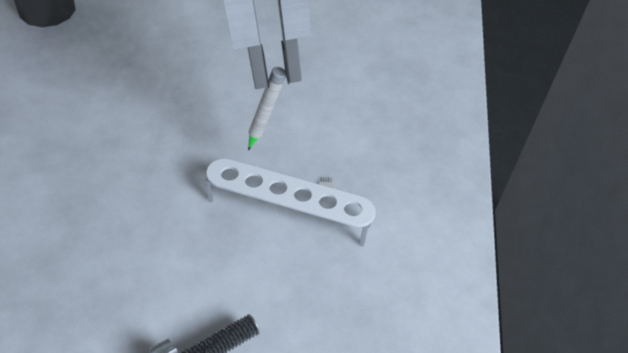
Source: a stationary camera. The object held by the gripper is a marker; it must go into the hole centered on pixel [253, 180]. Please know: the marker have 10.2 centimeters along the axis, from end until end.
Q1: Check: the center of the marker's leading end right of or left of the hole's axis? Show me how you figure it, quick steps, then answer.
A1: Bottom at (248, 150), hole at (253, 180)
Gap along the axis ≈ 10.1 mm
Pushed straight in, it lands at (248, 156)
Its miss has a component of 4.8 px left
Scale that way ≈ 1.05 px/mm
Offset = 4.8 / 1.05 = 4.6 mm
Final answer: Left
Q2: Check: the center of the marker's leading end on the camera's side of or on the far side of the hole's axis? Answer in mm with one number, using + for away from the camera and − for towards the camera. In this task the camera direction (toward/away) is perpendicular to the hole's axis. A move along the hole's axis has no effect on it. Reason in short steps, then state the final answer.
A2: Bottom at (248, 150), hole at (253, 180)
Gap along the axis ≈ 10.1 mm
Pushed straight in, it lands at (248, 156)
Its miss has a component of 23.6 px away from the camera
Scale that way ≈ 0.81 px/mm
Offset = 23.6 / 0.81 = 29.1 mm
Final answer: 29.1
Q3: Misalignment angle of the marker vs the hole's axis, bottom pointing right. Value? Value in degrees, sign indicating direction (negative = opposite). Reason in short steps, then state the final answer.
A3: Bottom at (248, 150)
50 mm back along its center line: (262, 113)
If it were straight, that would be at (247, 114)
The difference has a component of 15.1 px right
At about 1.11 px/mm, that's 15.1 / 1.11 = 13.6 mm
Its top leans asin(13.6 / 50) = 16° that way, so its bottom points left
Final answer: -16
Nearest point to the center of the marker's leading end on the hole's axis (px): (253, 173)
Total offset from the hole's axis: 29.5 mm
